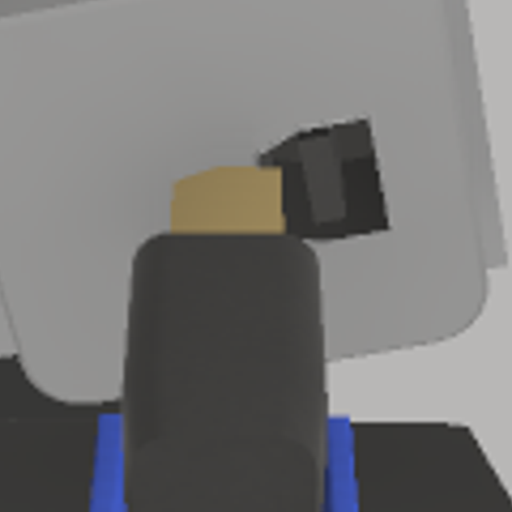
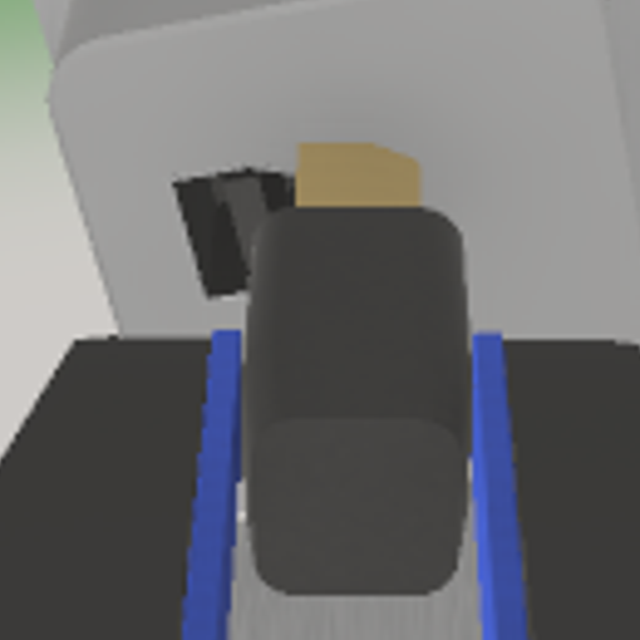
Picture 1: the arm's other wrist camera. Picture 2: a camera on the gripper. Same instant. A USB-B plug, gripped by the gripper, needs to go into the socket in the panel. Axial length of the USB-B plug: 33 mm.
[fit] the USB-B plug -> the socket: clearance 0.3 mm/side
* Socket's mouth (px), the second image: (251, 229)
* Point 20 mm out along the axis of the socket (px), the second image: (236, 414)
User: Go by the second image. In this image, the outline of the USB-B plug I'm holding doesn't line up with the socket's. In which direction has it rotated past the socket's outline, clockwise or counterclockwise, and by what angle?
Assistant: Clockwise, 12°.
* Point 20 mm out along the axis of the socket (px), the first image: (334, 333)
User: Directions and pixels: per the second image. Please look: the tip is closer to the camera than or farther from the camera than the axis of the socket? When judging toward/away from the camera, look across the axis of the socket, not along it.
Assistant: Closer
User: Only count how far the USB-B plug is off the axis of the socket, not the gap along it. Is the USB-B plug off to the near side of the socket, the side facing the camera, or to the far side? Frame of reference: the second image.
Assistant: near
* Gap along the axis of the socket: 0 mm
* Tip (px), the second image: (358, 199)
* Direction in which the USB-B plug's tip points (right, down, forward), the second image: [-0.03, -0.51, 0.86]
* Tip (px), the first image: (226, 217)
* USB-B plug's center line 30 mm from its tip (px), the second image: (356, 473)
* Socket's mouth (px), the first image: (322, 185)
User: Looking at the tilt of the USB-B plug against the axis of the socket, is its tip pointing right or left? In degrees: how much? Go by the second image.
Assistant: 0 deg
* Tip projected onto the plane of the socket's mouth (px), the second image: (358, 197)
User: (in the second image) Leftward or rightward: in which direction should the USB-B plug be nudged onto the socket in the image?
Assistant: Leftward
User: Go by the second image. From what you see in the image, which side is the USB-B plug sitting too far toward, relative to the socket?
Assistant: The right
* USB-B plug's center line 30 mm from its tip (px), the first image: (224, 478)
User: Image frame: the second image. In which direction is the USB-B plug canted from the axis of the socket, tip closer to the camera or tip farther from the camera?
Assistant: Farther
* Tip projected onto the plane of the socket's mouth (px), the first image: (226, 215)
